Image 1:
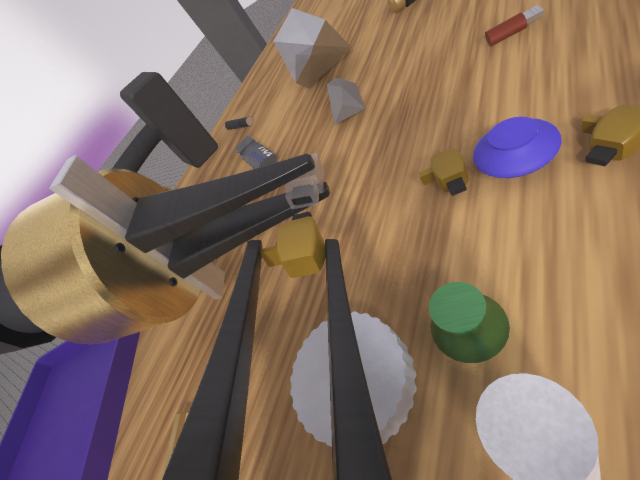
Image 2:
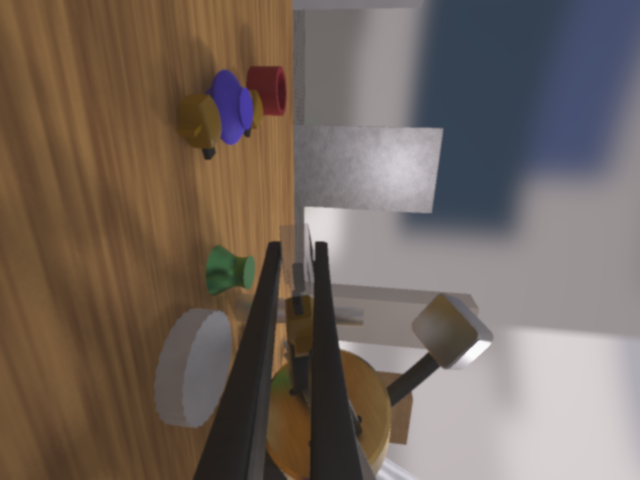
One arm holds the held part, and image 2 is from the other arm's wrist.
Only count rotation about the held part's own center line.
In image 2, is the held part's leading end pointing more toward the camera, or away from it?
toward
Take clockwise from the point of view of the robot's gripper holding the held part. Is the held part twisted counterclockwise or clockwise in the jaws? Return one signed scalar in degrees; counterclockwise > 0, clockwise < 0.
18
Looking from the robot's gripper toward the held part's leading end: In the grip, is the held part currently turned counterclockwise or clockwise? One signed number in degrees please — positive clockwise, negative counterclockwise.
-18
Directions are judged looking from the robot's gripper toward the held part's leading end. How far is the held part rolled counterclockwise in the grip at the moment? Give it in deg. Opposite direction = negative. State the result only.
18
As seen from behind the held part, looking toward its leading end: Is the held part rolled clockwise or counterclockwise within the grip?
counterclockwise
